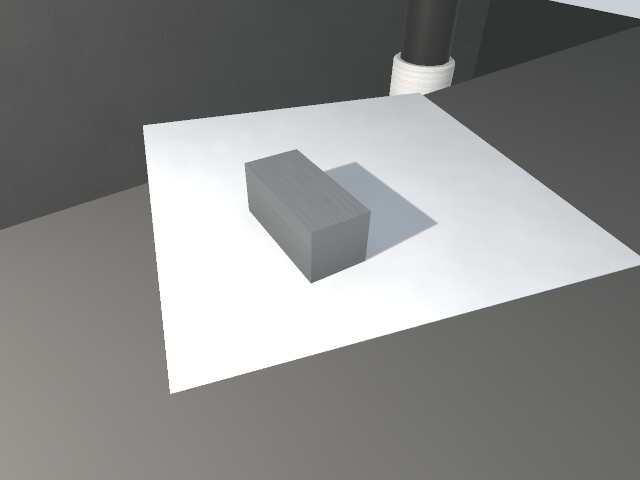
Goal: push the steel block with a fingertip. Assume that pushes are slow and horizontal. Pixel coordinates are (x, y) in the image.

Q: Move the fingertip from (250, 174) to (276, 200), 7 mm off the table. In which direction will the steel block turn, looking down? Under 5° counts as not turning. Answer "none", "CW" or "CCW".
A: none
